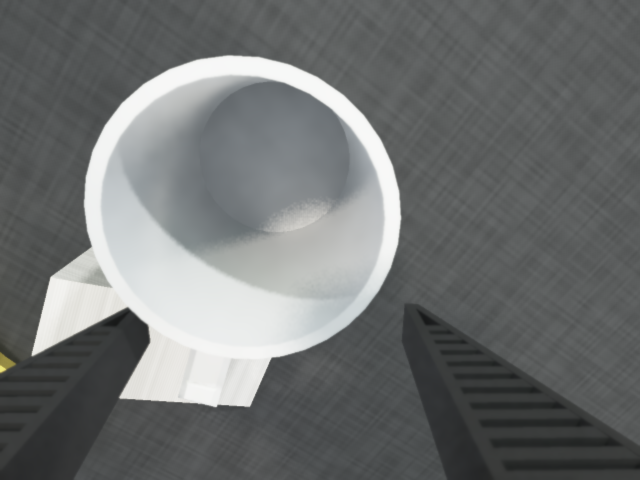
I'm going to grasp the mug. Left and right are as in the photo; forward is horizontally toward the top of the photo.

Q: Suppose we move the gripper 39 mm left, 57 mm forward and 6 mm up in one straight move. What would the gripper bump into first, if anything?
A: The mug
